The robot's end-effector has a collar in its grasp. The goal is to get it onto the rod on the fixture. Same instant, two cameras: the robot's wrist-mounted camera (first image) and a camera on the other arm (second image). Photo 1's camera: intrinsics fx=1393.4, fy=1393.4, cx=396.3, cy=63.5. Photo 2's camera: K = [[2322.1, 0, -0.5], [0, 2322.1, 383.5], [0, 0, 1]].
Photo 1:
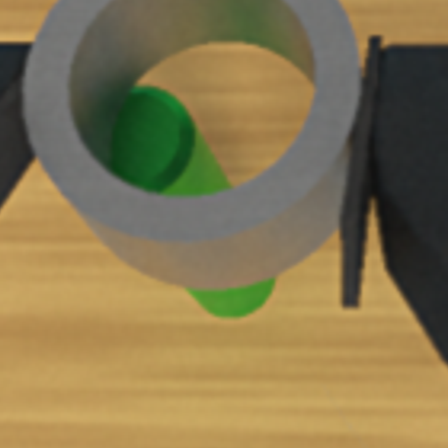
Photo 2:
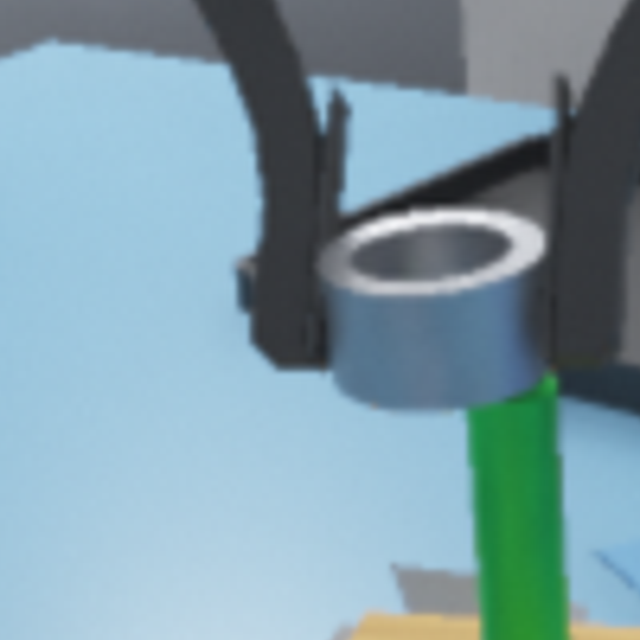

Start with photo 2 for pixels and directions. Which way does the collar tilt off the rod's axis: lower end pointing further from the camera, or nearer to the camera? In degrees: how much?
further, 1°
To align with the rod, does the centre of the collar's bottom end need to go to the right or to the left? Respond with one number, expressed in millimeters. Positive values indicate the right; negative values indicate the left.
6.9
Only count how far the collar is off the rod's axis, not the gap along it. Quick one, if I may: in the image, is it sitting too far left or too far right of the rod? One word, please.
left
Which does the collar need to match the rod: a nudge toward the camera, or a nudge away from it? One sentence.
It needs a nudge toward the camera.
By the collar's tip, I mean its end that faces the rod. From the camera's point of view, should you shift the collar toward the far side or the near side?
The near side
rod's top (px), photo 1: (131, 137)
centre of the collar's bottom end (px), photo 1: (220, 143)
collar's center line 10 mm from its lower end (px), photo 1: (199, 96)
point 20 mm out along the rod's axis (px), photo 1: (61, 41)
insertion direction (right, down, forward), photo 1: [0.06, 0.37, 0.93]
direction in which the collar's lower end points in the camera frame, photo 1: [0.03, 0.39, 0.92]
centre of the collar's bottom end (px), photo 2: (442, 367)
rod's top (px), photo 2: (509, 376)
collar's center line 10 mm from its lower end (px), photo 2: (433, 281)
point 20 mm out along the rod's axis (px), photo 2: (498, 196)
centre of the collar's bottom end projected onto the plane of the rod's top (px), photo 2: (443, 372)
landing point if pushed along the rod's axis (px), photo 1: (221, 145)
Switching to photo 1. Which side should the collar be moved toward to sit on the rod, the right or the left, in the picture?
left
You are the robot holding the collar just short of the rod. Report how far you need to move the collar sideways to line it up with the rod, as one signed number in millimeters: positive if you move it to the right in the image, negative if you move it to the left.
-7.2 mm
